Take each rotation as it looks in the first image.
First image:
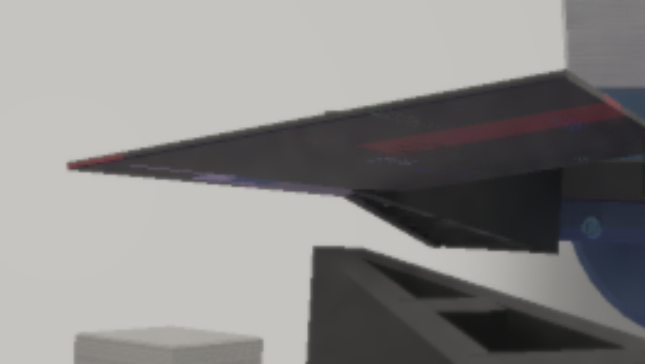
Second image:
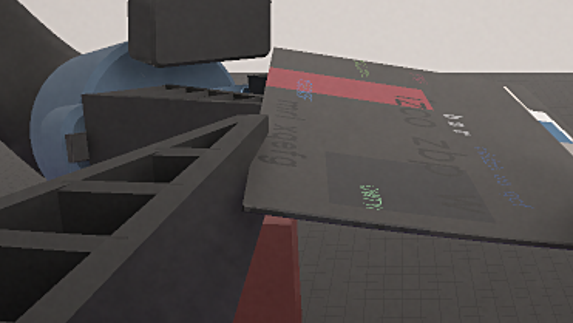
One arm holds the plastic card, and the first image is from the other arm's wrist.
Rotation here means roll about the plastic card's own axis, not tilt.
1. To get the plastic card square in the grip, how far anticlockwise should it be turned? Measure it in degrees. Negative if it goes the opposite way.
-10
